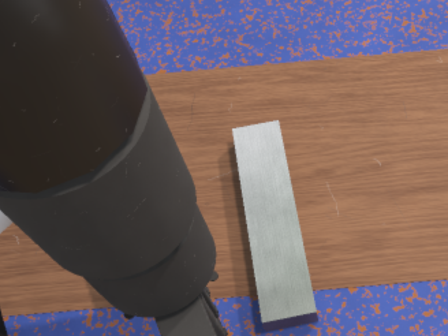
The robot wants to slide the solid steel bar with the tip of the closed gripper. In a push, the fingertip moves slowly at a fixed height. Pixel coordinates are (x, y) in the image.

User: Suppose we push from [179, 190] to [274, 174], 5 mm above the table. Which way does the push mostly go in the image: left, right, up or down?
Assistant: right

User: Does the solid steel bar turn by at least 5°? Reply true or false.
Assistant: true
